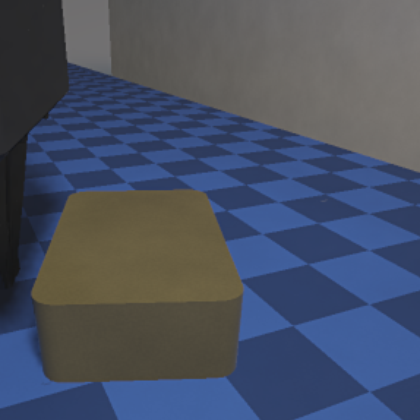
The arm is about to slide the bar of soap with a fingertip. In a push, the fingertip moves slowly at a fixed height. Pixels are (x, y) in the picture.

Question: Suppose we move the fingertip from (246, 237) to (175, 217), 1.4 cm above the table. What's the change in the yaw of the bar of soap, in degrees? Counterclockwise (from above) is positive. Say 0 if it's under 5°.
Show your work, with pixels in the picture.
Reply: In the picture, it goes mostly left.
The center of mass is at (138, 266).
The push's line passes above the center of mass.
Pushing left, above the center of mass, turns it counterclockwise.
Answer: 19
